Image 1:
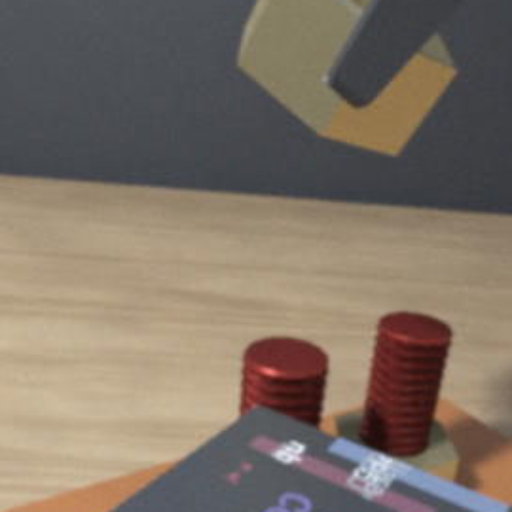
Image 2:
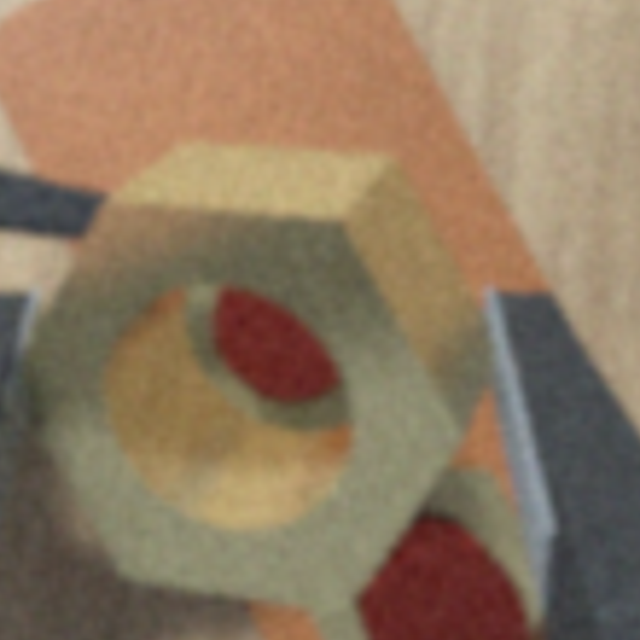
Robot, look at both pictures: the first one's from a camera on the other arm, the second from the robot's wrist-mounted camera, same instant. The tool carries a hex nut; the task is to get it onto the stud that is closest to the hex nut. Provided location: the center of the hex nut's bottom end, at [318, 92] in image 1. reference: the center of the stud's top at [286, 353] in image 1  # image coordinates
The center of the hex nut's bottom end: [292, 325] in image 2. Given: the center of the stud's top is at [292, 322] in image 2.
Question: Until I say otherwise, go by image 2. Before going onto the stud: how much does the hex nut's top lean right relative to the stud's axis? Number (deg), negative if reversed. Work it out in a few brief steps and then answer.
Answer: Bottom at [292, 325]
20 mm back along its center line: [227, 407]
If it were straight, that would be at [293, 322]
The difference has a component of 66.2 px left
At about 10.91 px/mm, that's 66.2 / 10.91 = 6.1 mm
Its top leans asin(6.1 / 20) = 18° that way, so its bottom points right
Answer: -18
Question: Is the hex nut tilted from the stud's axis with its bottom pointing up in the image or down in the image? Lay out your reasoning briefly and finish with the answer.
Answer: Bottom at [292, 325]
20 mm back along its center line: [227, 407]
If it were straight, that would be at [293, 322]
The difference has a component of 85.1 px down in the image
At about 11.08 px/mm, that's 85.1 / 11.08 = 7.7 mm
Its top leans asin(7.7 / 20) = 23° that way, so its bottom points up in the image
Answer: Up
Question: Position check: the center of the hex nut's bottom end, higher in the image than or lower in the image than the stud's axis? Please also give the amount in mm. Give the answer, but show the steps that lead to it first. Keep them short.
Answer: Bottom at [292, 325], stud at [292, 322]
Gap along the axis ≈ 64.6 mm
Pushed straight on, it lands at [290, 332]
Its miss has a component of 10.0 px down in the image
Scale that way ≈ 6.92 px/mm
Offset = 10.0 / 6.92 = 1.4 mm
Answer: Lower, 1.4 mm
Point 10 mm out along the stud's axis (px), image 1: [290, 319]
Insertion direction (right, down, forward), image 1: [-0.08, 0.88, 0.46]
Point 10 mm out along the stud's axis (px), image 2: [292, 321]
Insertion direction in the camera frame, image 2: [0.00, 0.17, 0.99]
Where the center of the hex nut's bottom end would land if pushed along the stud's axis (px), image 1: [292, 354]
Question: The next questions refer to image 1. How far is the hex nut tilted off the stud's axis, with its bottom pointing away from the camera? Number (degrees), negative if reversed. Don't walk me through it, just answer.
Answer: 15
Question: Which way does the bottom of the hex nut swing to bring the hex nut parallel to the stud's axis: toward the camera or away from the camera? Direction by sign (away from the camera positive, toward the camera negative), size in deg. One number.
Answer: -15
